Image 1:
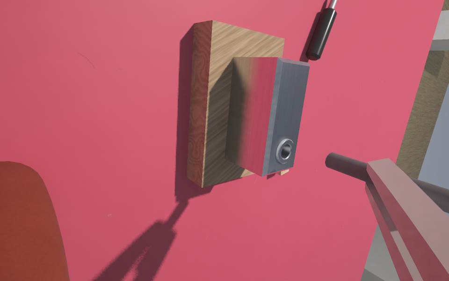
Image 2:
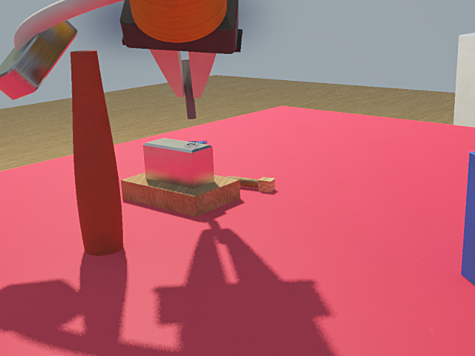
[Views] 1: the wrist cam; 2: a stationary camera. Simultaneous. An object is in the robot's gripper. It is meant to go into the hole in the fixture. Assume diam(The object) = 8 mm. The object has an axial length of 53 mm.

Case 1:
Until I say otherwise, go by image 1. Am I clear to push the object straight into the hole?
Not yet. Tilt the object's rear end 3° to the far side, pivoting on its leading end. Move the object 3.3 mm toward the bottom of the picture and 3.9 mm to the near side. Then guide it straight in.
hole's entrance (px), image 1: (286, 151)
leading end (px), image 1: (329, 159)
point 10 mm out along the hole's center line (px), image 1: (302, 157)
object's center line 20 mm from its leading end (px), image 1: (370, 174)
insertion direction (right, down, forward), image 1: [-0.63, -0.25, 0.73]
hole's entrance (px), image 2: (191, 144)
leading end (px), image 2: (191, 118)
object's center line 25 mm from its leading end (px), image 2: (189, 90)
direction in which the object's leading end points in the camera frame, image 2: [0.08, 0.94, 0.32]
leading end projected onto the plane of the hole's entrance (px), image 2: (193, 142)
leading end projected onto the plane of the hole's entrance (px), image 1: (292, 147)

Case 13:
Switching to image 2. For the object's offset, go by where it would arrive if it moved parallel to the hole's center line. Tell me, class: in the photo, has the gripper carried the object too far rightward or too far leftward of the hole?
It has carried it too far rightward.

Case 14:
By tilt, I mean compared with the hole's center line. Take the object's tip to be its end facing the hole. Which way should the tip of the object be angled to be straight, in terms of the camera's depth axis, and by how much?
Toward the camera, 3°

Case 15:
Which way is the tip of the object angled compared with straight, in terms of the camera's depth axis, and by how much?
Away from the camera, 3°

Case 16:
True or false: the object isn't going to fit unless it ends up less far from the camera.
True
